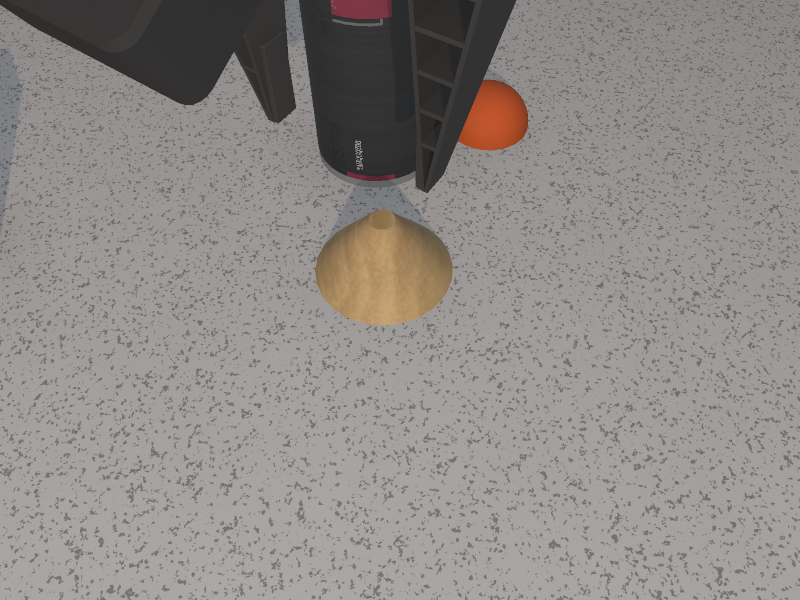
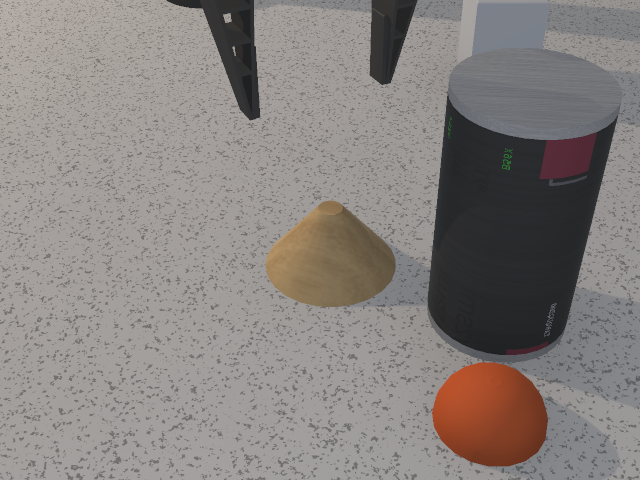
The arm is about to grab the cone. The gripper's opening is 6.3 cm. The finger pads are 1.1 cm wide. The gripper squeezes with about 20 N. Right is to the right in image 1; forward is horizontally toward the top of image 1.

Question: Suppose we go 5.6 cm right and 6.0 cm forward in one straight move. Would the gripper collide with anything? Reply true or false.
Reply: true
